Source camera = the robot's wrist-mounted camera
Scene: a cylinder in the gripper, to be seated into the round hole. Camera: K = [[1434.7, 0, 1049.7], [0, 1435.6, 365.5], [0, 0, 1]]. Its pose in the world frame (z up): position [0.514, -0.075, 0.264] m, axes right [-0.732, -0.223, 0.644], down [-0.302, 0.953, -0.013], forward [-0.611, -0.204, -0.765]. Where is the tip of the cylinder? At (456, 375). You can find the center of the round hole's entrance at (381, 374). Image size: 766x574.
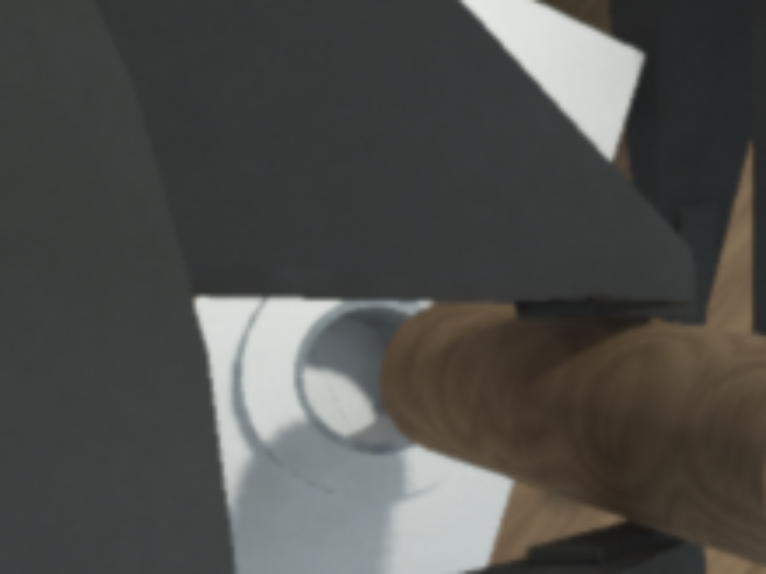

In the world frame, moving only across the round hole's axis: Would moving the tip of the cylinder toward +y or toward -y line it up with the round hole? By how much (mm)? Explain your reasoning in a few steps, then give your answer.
Move to the right ≈ 1.6 mm, along [-0.96, -0.29, 0.00]
Move toward the bottom of the picture ≈ -0.5 mm, along [-0.29, 0.96, 0.00]
y: 1.6 × -0.29 + -0.5 × 0.96 = -0.9 mm
Answer: 0.9 mm -y
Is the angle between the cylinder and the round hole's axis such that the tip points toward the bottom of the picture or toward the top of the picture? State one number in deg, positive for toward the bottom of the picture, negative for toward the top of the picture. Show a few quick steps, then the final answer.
Tip at (456, 375)
50 mm back along its center line: (674, 426)
If it were straight, that would be at (642, 370)
The difference has a component of 56.0 px toward the bottom of the picture
At about 11.3 px/mm, that's 56.0 / 11.3 = 5.0 mm
Its back end leans asin(5.0 / 50) = 6° that way, so its tip points toward the top of the picture
Answer: -6
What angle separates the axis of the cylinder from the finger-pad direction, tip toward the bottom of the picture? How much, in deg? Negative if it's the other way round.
-6
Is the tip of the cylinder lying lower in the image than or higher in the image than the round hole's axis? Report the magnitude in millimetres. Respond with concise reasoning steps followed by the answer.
Tip at (456, 375), round hole at (381, 374)
Gap along the axis ≈ 35.7 mm
Pushed straight in, it lands at (368, 377)
Its miss has a component of 3.4 px toward the bottom of the picture
Scale that way ≈ 7.48 px/mm
Offset = 3.4 / 7.48 = 0.5 mm
Answer: 0.5 mm lower
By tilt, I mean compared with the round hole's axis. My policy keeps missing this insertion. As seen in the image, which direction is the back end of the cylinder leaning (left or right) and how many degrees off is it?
Right, 4 degrees
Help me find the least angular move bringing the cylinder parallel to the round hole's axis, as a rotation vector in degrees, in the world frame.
[4, 5, 0]
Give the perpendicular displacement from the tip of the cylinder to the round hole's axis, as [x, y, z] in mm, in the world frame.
[-1.4, -0.9, 0.0]
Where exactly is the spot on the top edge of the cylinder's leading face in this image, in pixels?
(459, 313)
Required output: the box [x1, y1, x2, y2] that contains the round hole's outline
[306, 306, 451, 442]
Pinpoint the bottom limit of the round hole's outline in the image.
(380, 442)
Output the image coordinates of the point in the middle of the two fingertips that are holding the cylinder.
(666, 418)
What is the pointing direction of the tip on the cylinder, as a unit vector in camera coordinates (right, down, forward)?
[-0.69, -0.09, 0.72]
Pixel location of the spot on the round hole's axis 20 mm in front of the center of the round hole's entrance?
(427, 372)
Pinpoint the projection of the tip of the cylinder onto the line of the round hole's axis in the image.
(470, 371)
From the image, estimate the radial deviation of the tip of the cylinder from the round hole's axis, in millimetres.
1.6
